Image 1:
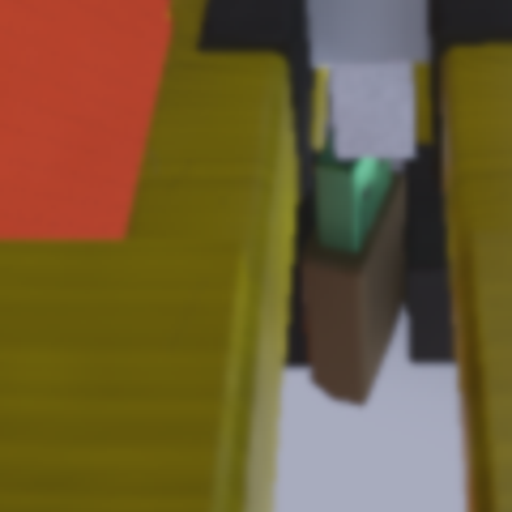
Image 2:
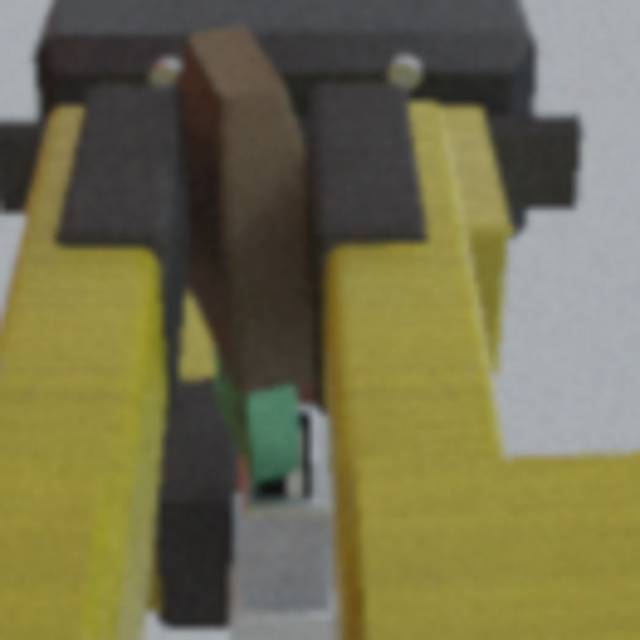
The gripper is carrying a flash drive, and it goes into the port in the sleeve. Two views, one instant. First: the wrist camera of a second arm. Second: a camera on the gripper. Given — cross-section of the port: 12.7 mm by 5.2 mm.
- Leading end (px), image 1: (352, 130)
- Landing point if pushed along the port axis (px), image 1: (351, 119)
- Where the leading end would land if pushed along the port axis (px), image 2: (257, 448)
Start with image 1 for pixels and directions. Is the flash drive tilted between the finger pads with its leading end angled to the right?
Yes
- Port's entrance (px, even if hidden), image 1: (376, 113)
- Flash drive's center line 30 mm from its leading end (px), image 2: (239, 158)
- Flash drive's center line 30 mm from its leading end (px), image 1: (358, 321)
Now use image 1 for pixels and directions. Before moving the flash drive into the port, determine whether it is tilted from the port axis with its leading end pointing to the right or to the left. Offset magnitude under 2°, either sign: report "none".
none
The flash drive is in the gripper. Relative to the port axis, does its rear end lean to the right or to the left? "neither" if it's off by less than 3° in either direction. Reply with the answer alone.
neither
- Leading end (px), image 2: (257, 436)
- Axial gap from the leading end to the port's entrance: 1.5 mm
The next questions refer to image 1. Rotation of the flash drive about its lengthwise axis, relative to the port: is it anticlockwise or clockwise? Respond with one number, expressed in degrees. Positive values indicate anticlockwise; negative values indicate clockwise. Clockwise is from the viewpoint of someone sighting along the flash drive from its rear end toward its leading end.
17
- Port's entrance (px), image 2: (285, 455)
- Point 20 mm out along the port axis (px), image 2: (282, 276)
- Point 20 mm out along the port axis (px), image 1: (383, 250)
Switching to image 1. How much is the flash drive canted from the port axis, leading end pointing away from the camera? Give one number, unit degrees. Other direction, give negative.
-1
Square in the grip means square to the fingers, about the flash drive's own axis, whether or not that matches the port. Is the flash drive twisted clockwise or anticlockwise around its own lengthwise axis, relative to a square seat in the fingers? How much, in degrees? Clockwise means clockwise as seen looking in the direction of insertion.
Anticlockwise, 17°
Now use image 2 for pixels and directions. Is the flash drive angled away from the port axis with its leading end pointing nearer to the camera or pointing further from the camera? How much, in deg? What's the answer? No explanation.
Further, 1°
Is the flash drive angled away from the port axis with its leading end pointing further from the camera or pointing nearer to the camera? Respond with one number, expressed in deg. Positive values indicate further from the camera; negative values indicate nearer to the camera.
1
